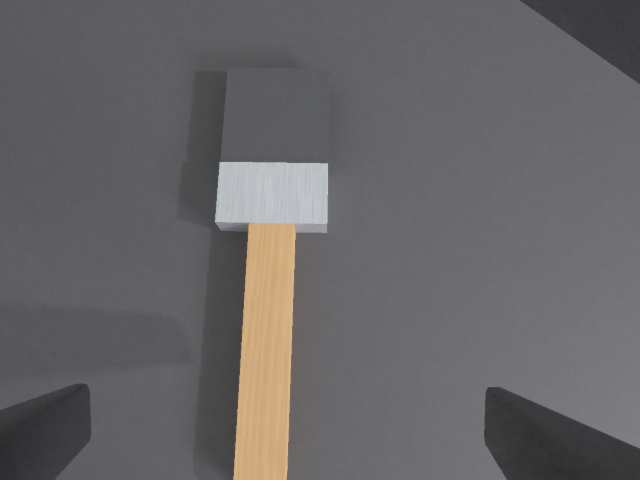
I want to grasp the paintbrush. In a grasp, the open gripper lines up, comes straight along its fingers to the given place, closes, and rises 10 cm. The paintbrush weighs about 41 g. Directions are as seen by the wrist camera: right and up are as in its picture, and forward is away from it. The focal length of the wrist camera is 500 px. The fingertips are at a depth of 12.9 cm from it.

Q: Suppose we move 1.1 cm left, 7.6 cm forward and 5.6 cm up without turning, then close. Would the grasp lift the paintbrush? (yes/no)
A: yes
